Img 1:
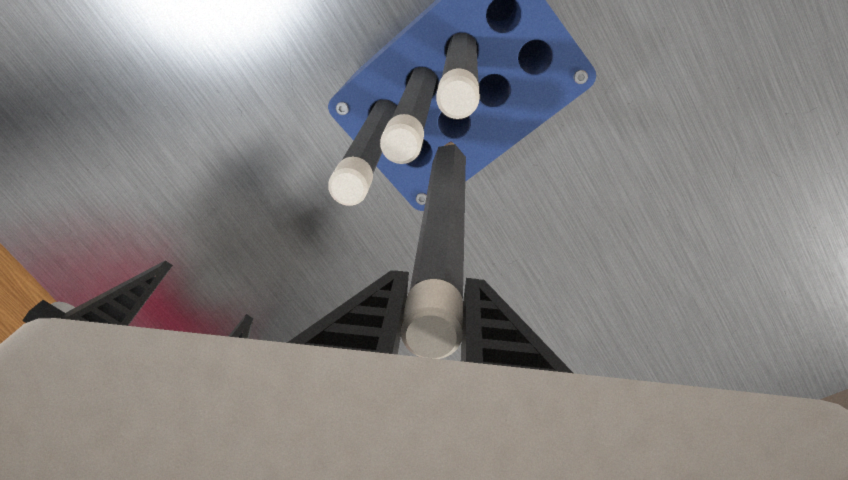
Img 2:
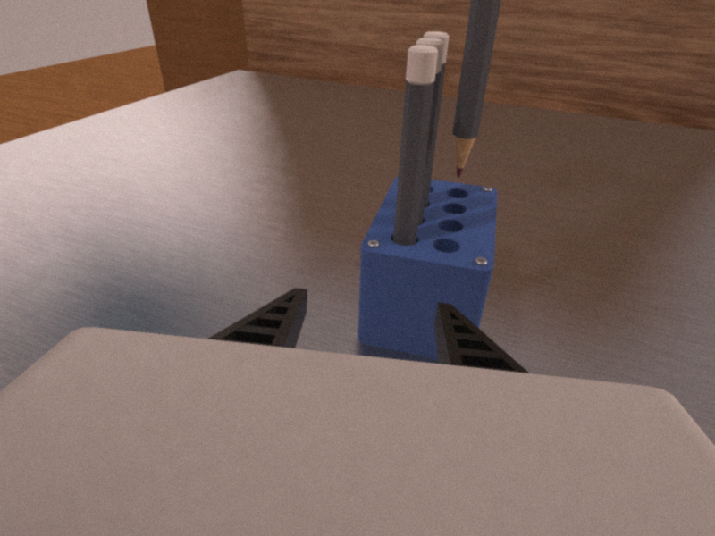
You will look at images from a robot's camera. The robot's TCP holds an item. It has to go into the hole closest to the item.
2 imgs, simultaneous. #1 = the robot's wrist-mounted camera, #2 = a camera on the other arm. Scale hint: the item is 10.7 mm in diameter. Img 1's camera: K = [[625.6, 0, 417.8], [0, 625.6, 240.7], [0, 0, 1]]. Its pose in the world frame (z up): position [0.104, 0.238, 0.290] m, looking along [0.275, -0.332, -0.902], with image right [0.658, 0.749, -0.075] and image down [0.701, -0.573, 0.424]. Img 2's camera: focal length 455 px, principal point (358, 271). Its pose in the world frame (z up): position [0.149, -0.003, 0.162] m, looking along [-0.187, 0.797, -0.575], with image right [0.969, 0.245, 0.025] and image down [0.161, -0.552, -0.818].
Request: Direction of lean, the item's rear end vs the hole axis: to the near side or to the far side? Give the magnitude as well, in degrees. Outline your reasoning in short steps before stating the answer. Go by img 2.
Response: If it were straight, the item would be seen about 68° from end-on
It's seen about 68° from end-on
Its rear end leans 68 - 68 = 0°
So: 0 deg
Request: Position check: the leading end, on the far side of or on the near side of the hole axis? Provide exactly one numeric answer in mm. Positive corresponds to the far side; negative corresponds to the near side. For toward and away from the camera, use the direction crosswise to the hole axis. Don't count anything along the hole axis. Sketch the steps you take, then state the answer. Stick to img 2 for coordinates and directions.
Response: Img 2: leading end at (458, 176), hole at (450, 225)
Img 1: leading end at (450, 142), hole at (453, 122)
Let g be the gap along the axis, d the offset away from img 2's camera, and s the offset to the right in img 2
s ≈ 0.2 mm
In img 2 it looks 21.9 mm out along the axis: 0.88 g + 0.47 d = 21.9
In img 1 it looks 6.9 mm out along the axis: 0.25 g - 0.69 d + 0.68 s = 6.9
Solving: g = 25.2 mm, d = -0.7 mm
So: -0.7
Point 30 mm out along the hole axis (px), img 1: (451, 145)
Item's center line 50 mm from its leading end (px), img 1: (445, 194)
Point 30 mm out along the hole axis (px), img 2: (459, 166)
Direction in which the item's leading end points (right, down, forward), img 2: [-0.02, 0.82, 0.57]
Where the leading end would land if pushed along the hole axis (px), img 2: (450, 226)
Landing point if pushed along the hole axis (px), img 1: (452, 124)
